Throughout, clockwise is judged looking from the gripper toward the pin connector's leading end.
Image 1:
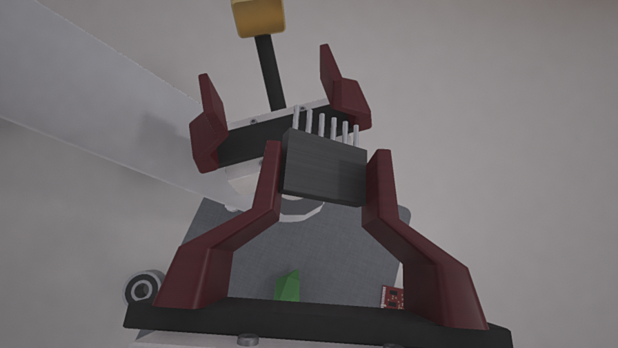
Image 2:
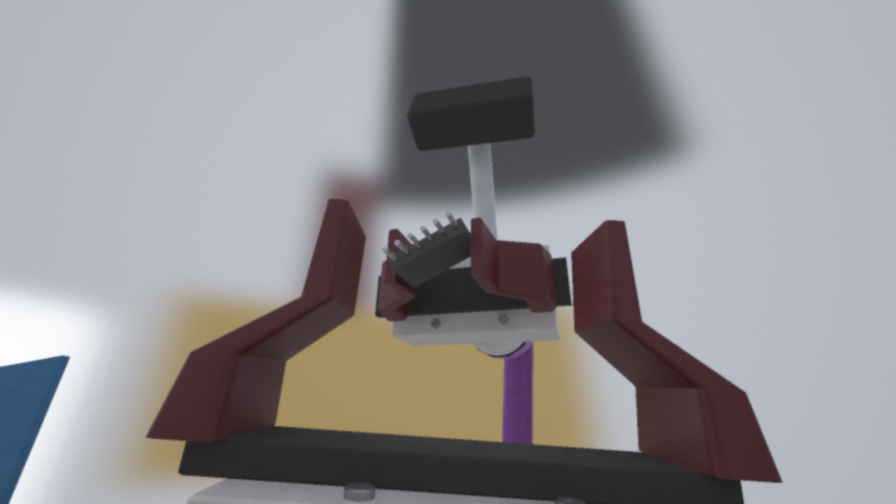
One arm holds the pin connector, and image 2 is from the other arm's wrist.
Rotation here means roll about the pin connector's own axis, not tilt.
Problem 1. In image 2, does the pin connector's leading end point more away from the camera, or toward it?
Toward
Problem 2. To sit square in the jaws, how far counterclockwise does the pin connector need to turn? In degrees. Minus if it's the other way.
+25
